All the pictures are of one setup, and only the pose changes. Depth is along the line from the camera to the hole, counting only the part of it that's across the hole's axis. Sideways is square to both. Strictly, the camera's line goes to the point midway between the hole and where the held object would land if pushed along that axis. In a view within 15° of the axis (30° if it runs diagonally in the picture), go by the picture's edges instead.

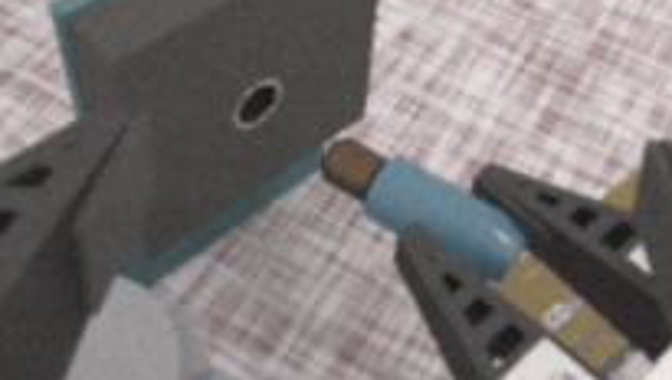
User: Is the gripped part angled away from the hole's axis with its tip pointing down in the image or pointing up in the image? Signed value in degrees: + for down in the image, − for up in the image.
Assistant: 11
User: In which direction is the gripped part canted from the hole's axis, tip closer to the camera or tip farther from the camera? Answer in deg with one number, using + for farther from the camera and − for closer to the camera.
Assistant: -6

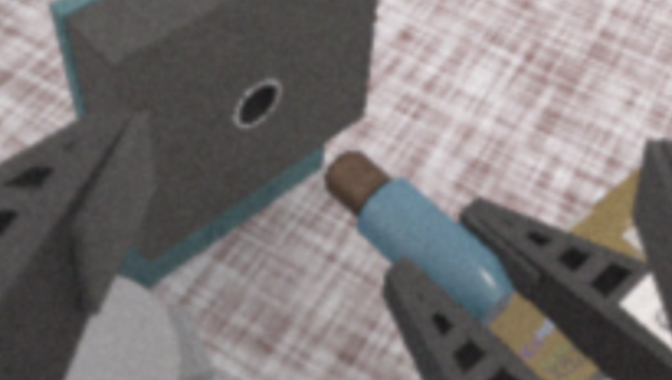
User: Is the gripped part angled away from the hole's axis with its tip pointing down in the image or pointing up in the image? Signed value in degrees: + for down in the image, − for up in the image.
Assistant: 0
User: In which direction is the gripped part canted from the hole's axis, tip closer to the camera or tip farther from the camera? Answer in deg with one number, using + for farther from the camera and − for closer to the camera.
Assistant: 0

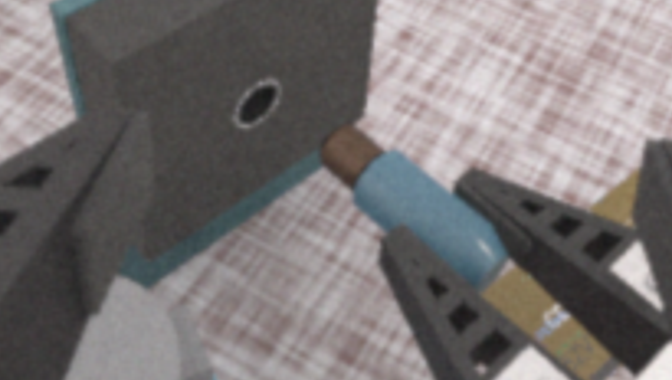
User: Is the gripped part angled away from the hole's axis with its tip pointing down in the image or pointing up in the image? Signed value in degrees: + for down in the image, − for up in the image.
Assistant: 2
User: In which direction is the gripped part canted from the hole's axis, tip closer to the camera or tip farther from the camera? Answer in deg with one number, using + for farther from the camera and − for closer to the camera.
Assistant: -1
